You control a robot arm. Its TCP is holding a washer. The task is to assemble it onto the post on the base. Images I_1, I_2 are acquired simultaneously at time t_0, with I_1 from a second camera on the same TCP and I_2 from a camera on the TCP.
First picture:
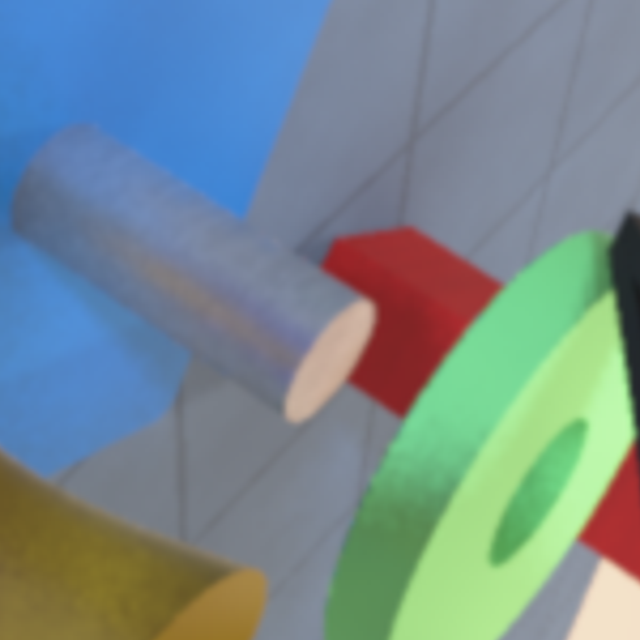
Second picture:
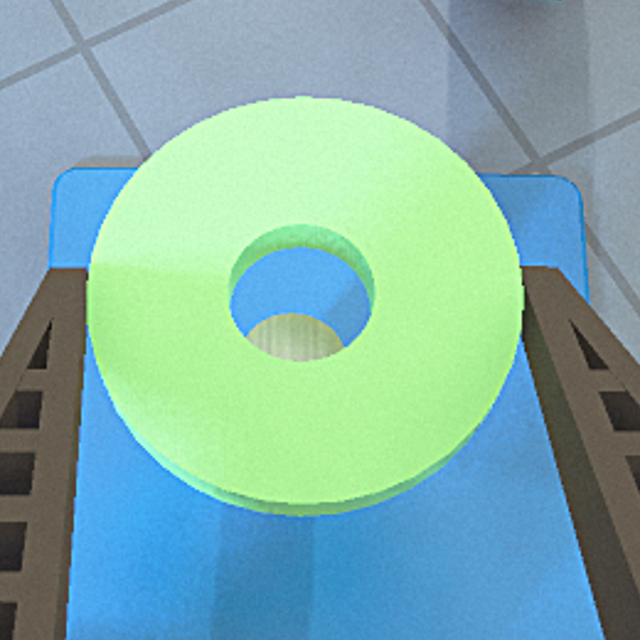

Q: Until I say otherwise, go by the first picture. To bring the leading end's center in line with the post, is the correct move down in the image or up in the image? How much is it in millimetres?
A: Down, 0.6 mm
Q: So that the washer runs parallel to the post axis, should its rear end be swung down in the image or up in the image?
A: Down
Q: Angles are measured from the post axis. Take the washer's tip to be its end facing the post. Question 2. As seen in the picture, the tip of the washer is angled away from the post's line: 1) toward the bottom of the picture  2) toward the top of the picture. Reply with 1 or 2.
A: 1
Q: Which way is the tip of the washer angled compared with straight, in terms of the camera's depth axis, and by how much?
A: Away from the camera, 4°
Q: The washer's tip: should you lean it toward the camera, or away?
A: toward
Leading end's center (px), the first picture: (478, 454)
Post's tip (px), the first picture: (330, 361)
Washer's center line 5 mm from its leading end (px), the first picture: (522, 482)
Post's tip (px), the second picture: (292, 363)
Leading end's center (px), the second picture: (299, 312)
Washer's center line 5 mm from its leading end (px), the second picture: (300, 297)
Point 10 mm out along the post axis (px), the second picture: (299, 335)
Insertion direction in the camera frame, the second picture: [0.05, 0.32, 0.95]
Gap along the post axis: 17.2 mm
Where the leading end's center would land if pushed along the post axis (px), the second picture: (287, 363)
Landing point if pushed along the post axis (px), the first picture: (332, 356)
